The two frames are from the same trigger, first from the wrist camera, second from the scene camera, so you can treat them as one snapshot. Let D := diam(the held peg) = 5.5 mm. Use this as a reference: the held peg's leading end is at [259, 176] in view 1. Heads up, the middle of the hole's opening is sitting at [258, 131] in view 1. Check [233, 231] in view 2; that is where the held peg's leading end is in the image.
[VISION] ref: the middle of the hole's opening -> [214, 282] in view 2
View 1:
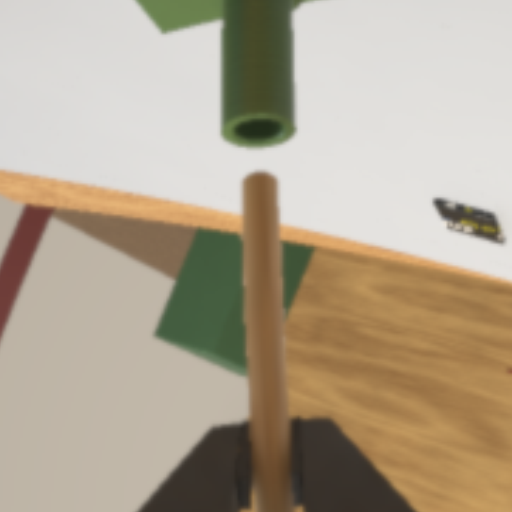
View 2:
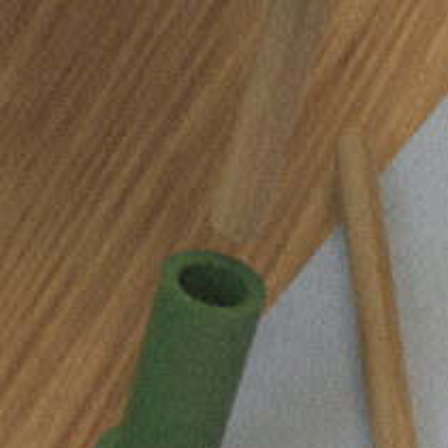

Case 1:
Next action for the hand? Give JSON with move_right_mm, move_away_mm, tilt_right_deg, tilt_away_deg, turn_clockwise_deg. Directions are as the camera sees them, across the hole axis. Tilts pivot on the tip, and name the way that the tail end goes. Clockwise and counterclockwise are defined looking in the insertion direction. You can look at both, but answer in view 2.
{"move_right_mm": -0.5, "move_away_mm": 0.7, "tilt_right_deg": 0, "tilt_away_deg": 0, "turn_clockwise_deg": 0}
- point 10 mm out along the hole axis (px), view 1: [259, 191]
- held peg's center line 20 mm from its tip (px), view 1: [264, 303]
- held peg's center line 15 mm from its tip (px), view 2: [268, 109]
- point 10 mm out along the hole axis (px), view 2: [236, 204]
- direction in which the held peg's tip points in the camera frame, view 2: [-0.31, 0.70, 0.65]
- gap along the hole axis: 7 mm
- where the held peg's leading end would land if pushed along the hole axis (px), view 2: [217, 287]
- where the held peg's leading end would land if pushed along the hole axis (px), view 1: [258, 134]
